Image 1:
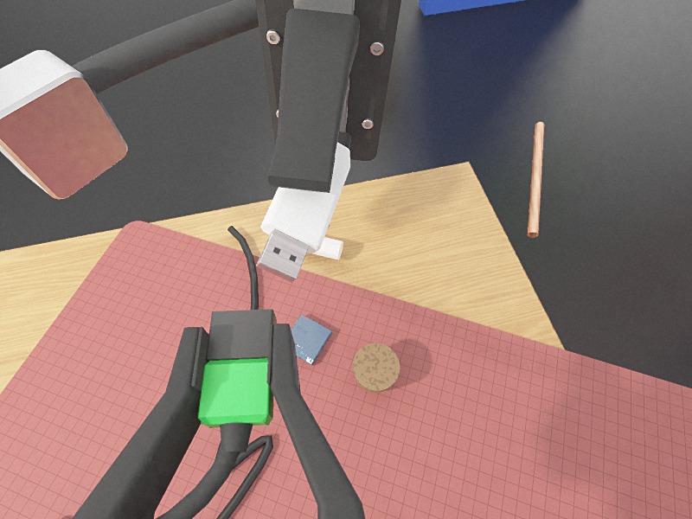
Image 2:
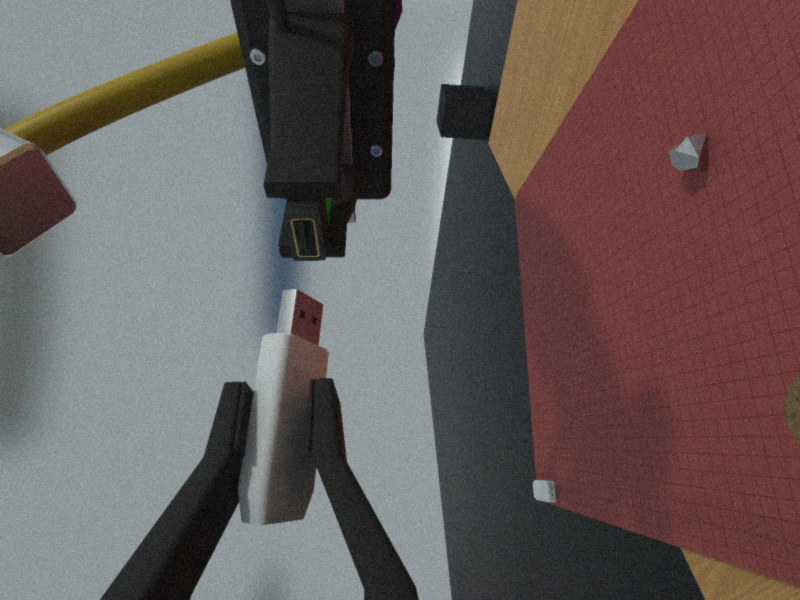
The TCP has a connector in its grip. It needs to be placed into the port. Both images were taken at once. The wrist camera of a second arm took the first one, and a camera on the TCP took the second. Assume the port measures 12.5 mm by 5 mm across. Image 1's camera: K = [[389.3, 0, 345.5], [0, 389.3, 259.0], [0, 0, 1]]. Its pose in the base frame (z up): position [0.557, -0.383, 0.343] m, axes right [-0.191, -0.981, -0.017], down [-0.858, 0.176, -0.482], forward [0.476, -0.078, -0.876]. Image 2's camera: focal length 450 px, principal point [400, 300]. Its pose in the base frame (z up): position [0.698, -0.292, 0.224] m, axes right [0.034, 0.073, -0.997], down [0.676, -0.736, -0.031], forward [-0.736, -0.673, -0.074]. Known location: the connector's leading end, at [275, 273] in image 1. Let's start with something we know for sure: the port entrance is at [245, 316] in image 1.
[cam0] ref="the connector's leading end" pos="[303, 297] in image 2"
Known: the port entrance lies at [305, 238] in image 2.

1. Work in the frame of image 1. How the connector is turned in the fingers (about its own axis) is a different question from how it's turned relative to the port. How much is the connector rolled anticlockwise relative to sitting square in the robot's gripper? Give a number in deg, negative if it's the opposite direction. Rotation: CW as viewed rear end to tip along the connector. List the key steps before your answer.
Across its tip, its midline runs from [257, 264] to [294, 281]
Square in the fingers, that would run from [257, 267] to [295, 278]
So it's rolled about 25° anticlockwise
=> 25

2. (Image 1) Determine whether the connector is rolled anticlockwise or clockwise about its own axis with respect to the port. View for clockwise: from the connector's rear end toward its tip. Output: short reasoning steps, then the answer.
Across its tip, its midline runs from [257, 264] to [294, 281]
Matched to the port, that would run from [257, 267] to [295, 278]
So it's rolled about 25° anticlockwise
=> Anticlockwise

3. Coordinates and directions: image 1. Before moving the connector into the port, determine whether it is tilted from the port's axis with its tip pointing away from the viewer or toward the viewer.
Away

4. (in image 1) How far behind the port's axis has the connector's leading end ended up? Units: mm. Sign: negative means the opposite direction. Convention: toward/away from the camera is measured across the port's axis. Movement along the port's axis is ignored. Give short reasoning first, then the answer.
Image 1: tip at [275, 273], port at [245, 316]
Image 2: tip at [303, 297], port at [305, 238]
Let g be the gap along the axis, d the offset away from image 1's camera, and s the offset to the right in image 1
s ≈ 7.8 mm
In image 1 it looks 13.0 mm out along the axis: 0.93 g - 0.37 d + 0.01 s = 13.0
In image 2 it looks 1.4 mm across the axis (right is positive): 0.92 d + 0.39 s = 1.4
Solving: g = 13.2 mm, d = -1.8 mm
=> -1.8

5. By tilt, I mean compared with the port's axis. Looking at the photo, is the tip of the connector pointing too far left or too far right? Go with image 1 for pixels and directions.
It's pointing too far left.

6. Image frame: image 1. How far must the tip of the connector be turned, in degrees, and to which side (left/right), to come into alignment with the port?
18 degrees, right
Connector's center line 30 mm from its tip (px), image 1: [309, 192]
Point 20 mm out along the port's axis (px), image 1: [250, 254]
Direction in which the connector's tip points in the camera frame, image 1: [-0.29, 0.86, -0.41]
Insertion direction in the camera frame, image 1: [0.05, 0.86, -0.50]
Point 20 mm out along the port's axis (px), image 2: [298, 297]
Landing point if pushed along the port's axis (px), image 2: [308, 260]
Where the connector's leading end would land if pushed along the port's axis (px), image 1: [274, 314]

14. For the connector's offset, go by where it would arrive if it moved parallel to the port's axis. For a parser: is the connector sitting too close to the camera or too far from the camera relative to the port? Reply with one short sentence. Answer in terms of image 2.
It is too far from the camera.

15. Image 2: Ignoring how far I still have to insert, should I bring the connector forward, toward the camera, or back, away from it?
I should bring it forward.
